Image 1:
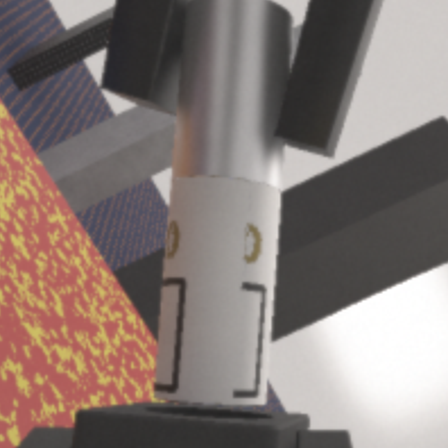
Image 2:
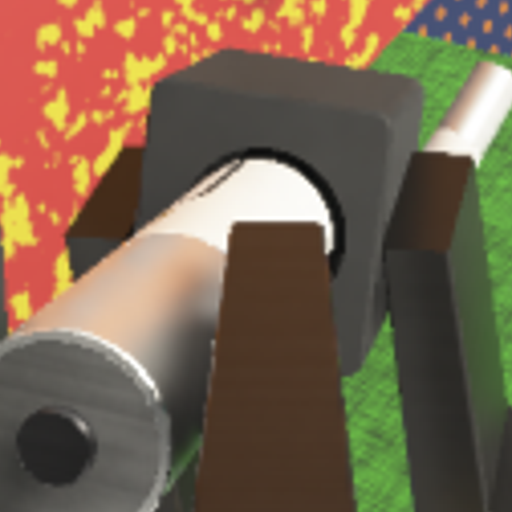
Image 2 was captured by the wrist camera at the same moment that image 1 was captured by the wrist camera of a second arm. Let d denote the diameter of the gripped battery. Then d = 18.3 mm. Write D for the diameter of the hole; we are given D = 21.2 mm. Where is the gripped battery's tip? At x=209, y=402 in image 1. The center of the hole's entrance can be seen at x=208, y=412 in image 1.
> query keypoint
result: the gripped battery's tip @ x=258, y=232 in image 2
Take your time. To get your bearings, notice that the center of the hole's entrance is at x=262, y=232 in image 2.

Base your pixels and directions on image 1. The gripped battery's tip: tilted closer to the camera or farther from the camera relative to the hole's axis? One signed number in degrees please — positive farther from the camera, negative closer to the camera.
0
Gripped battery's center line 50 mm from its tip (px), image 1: x=233, y=102
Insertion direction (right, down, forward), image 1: [-0.07, 1.00, -0.06]
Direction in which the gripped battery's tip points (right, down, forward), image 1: [-0.07, 1.00, -0.06]
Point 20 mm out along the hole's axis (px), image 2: x=219, y=278
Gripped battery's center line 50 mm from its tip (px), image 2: x=123, y=375
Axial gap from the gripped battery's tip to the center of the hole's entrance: 2 mm
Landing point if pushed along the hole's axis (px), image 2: x=262, y=229
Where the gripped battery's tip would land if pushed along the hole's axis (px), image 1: x=208, y=412
